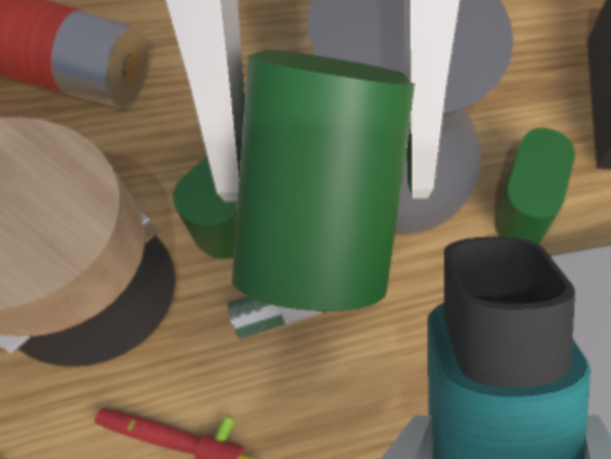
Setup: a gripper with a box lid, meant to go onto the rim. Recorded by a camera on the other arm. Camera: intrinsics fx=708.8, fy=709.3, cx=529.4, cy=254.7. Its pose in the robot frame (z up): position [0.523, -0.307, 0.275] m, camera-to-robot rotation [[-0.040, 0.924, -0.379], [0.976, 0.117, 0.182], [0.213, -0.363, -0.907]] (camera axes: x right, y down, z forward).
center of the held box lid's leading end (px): (315, 264)
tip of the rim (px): (504, 267)
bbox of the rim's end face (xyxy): [444, 236, 574, 309]
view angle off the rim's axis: 70 degrees
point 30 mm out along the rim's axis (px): (508, 96)
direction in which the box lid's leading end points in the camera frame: [-0.18, 0.95, 0.27]
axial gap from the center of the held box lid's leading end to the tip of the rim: 2.1 mm
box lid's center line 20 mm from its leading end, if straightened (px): (306, 145)
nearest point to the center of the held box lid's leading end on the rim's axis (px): (505, 256)
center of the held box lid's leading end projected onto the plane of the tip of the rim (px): (315, 276)
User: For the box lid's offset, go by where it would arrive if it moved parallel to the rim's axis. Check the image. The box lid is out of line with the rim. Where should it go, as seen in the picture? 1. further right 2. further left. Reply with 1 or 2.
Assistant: 1
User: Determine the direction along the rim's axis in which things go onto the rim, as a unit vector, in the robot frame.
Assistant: [0.75, 0.14, -0.64]
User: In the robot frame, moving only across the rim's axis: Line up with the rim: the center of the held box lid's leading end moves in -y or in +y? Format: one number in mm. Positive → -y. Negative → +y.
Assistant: -31.9
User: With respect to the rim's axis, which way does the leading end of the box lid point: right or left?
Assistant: left
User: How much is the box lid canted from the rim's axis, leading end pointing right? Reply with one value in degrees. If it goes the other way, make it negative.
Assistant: -9
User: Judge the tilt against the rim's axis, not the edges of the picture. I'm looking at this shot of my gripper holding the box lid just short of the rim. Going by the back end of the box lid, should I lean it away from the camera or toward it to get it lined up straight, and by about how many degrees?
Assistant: Toward the camera, 2°
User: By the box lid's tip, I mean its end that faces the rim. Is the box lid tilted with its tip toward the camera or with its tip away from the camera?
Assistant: It's tilted 2° with its tip toward the camera.
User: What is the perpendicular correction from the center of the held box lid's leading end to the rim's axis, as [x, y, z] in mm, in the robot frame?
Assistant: [-5.1, 31.9, 0.8]
